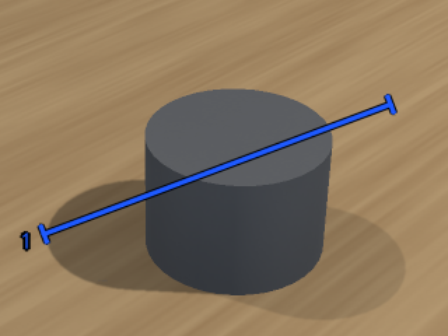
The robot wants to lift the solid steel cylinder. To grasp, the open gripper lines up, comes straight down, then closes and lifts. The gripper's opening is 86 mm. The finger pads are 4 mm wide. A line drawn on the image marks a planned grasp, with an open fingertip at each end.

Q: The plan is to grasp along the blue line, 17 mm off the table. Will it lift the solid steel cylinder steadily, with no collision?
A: Yes
